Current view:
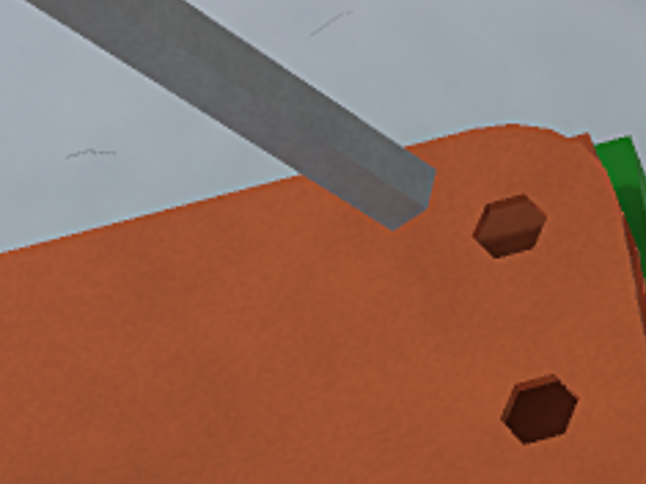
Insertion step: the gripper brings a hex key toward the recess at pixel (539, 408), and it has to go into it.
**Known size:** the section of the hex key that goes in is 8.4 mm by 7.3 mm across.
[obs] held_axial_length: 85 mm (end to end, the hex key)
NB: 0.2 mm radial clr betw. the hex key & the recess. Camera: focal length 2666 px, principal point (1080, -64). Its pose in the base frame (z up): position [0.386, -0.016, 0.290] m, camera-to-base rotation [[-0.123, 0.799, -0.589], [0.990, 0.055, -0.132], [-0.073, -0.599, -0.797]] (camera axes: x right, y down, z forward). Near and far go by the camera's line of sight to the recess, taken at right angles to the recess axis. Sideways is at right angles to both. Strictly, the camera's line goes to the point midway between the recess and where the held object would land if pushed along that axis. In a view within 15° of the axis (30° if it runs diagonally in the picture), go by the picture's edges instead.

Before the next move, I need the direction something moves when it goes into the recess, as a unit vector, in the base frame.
[0.00, 0.00, -1.00]
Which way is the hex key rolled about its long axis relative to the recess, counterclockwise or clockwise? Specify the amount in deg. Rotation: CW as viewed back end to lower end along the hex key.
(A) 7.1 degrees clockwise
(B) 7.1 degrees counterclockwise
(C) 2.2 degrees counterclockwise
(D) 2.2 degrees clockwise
B
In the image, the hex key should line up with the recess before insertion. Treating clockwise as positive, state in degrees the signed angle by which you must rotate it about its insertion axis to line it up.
+7.1°
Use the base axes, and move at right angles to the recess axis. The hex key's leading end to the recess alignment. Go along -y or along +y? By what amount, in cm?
+y, 0.67 cm
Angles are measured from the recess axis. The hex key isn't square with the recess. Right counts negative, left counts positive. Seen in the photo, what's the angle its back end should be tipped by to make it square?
-19.7°
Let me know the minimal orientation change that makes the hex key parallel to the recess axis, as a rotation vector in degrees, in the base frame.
[-18, -8, 0]
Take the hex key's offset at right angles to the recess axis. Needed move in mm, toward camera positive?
8.3 mm
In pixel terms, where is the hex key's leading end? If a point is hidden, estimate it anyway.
(404, 193)
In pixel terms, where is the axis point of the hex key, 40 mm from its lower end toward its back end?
(131, 16)
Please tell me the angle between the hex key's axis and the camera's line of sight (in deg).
44.8 degrees
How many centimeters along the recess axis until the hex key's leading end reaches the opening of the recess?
3.51 cm
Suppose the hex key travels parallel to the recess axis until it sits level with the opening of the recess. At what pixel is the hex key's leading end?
(492, 360)
